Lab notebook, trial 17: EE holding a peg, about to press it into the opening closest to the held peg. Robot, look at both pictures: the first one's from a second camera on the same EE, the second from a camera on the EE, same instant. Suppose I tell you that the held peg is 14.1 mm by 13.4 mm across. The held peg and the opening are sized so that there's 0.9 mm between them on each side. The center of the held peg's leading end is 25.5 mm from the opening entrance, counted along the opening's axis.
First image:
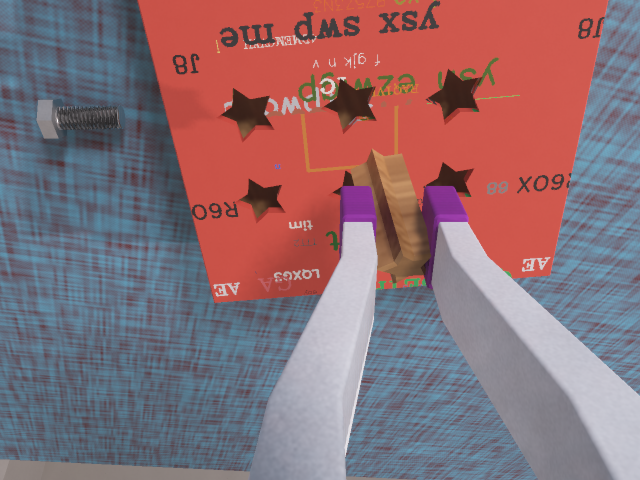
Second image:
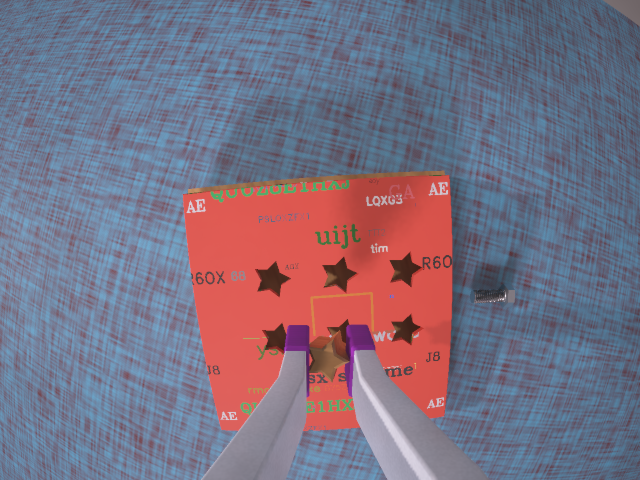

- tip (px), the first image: (377, 165)
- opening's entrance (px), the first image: (351, 106)
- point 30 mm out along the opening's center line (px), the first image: (360, 152)
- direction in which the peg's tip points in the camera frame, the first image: [-0.15, -0.79, 0.60]
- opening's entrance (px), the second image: (342, 336)
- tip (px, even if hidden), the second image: (334, 346)
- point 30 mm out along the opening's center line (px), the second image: (346, 364)
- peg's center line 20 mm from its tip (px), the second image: (329, 354)
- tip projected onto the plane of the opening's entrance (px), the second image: (332, 324)
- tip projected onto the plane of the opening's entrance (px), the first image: (367, 124)

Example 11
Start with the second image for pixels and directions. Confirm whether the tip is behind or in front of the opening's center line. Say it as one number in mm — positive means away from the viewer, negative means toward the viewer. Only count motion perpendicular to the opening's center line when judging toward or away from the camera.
-6.6

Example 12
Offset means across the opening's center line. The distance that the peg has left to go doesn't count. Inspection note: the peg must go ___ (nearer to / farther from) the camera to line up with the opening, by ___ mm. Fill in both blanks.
Farther from, 6.6 mm

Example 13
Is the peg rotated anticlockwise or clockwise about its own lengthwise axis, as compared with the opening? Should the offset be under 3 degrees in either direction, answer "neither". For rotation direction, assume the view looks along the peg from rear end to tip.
clockwise

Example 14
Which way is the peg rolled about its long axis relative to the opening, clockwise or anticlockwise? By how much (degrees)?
4.5 degrees clockwise

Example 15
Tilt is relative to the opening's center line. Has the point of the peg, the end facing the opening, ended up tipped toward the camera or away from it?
Away from it

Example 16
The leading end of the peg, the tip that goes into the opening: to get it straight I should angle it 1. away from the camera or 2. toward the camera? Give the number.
2

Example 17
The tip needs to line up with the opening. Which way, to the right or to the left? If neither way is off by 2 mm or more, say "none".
right

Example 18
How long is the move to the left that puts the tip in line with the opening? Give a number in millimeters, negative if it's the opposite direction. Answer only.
-4.2
